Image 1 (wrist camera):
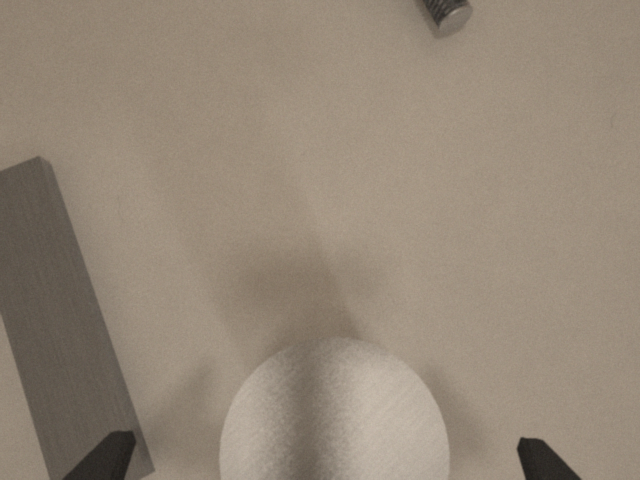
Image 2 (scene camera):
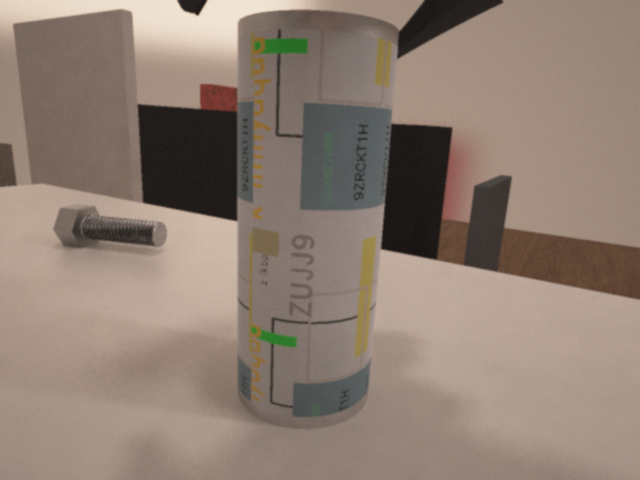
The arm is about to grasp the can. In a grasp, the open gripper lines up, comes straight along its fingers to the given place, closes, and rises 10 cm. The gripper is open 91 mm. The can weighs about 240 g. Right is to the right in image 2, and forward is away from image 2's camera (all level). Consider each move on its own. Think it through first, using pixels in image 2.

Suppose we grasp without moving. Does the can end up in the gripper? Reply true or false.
Open fingertips: (194, 9) and (377, 60)
Their height above the table: 130 mm
Way in: clear.
The fingers overlap it by 8 mm from their tips.
Width at the pads: 52 mm
Once gripped, the pads press on it head-on.
Weight: about 240 g
Center of mass: (310, 226)
The pads can hold that.
Answer: true

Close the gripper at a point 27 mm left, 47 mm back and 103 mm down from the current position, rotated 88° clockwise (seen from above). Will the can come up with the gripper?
Open fingertips: (109, 341) and (322, 463)
Their height above the table: 27 mm
Way in: clear.
Between the pads: nothing. They close 36 mm short of it.
Answer: No.

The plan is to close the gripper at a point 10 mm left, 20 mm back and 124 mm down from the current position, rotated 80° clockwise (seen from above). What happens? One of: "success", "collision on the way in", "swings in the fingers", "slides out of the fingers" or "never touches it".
Open fingertips: (172, 365) and (383, 446)
Their height above the table: 6 mm
Way in: clear.
The fingers overlap it by 6 mm from their tips.
They meet a corner or a slope.
That's too steep for friction to hold.
Answer: slides out of the fingers
